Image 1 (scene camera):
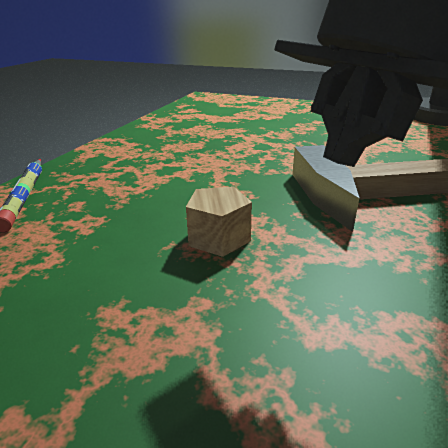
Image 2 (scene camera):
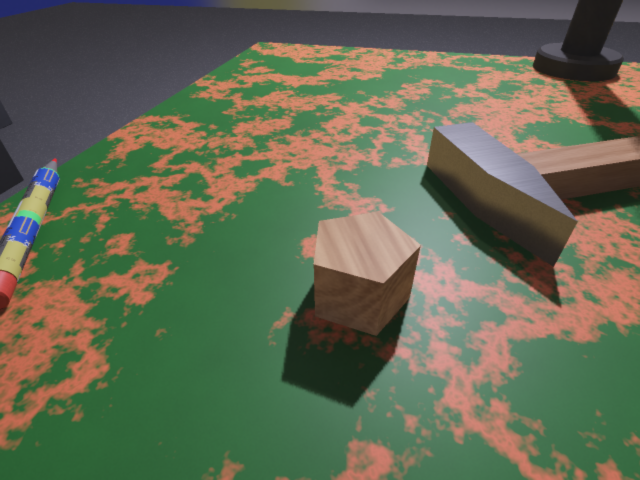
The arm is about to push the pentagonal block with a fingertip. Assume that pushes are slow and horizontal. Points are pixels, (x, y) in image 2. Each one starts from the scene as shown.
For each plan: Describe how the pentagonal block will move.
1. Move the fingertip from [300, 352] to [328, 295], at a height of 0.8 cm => It slides, and turns clockwise by about 35° (seen from above).
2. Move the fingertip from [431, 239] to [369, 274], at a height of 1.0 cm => It slides along with almost no turn.
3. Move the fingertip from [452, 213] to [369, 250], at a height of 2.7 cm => It slides along with almost no turn.
